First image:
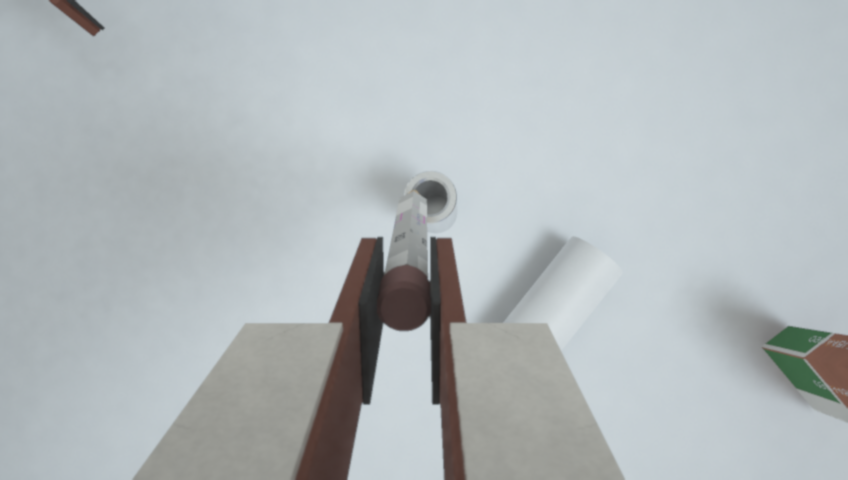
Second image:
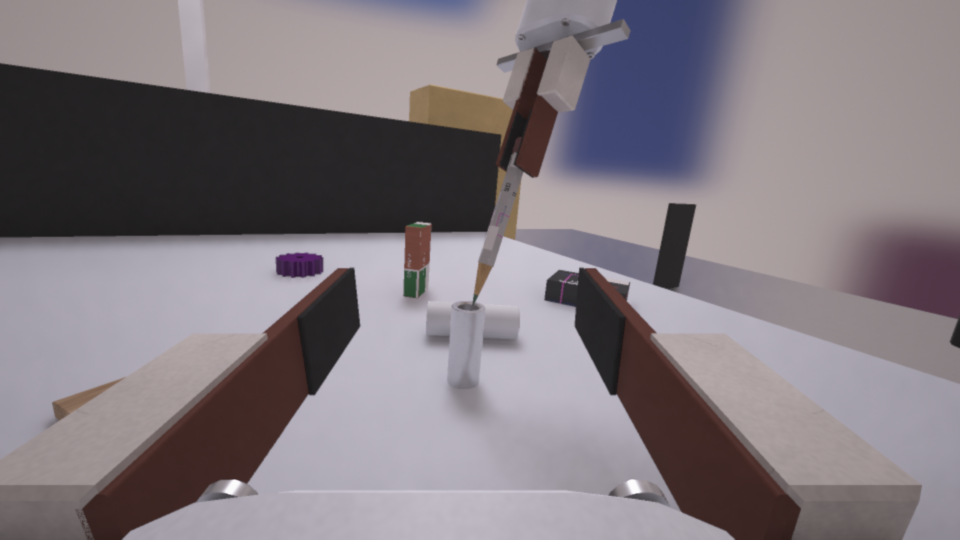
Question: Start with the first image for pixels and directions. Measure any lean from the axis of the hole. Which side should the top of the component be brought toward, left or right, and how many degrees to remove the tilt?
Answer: Left, 4°
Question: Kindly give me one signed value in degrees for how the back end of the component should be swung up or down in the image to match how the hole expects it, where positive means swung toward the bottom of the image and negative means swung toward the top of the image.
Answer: -21°
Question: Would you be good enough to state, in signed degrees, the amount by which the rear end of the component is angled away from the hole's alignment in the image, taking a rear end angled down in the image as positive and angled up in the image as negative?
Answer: +21°
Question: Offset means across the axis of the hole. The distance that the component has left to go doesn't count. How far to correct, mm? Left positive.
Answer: -6.2 mm
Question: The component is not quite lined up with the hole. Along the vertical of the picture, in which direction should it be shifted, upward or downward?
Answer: Downward
